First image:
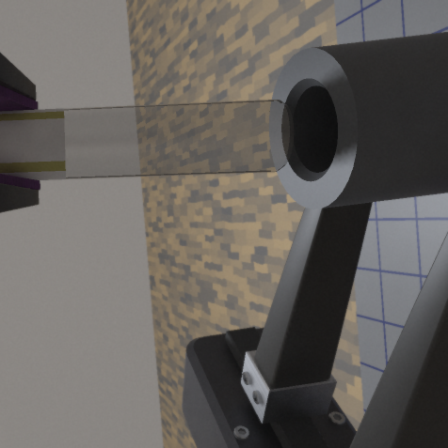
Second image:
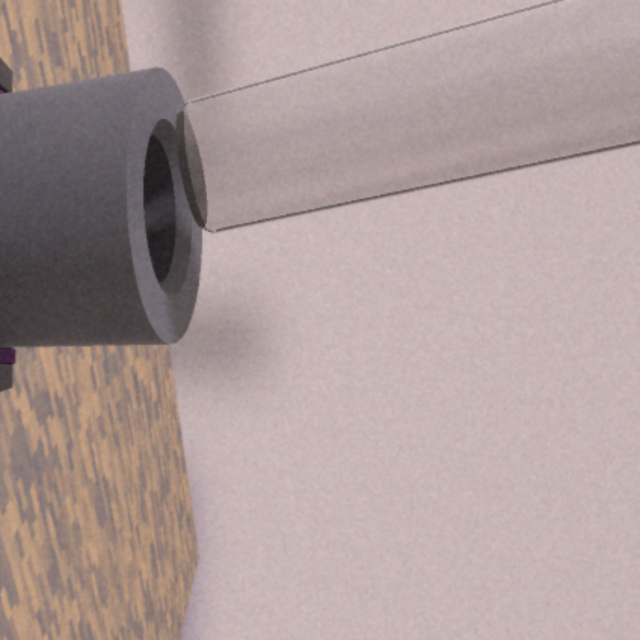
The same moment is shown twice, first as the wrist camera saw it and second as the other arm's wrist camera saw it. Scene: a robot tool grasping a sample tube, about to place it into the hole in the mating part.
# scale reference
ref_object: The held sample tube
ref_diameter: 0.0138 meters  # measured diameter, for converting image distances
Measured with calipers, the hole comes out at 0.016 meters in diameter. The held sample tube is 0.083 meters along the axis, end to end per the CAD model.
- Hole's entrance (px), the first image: [307, 130]
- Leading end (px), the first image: [280, 135]
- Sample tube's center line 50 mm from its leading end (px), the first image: [21, 145]
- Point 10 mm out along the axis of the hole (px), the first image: [254, 137]
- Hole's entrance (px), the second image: [169, 208]
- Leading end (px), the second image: [192, 169]
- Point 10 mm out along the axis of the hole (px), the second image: [266, 199]
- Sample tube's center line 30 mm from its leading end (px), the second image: [530, 88]
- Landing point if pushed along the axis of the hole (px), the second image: [163, 173]
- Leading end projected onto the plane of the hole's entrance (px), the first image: [295, 134]
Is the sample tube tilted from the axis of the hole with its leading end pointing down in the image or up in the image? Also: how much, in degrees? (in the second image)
Down, 7°
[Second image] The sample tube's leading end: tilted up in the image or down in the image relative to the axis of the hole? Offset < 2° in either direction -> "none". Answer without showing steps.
Down
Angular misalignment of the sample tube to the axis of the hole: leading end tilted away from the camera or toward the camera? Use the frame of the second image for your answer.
Toward
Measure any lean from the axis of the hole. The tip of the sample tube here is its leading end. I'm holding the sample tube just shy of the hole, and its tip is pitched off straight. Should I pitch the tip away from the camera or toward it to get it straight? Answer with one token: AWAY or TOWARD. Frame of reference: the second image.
AWAY
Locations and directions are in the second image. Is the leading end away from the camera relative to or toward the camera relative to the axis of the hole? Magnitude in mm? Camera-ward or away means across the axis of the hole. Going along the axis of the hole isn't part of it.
Toward, 1.4 mm
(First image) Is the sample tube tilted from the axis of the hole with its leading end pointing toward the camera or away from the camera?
Toward
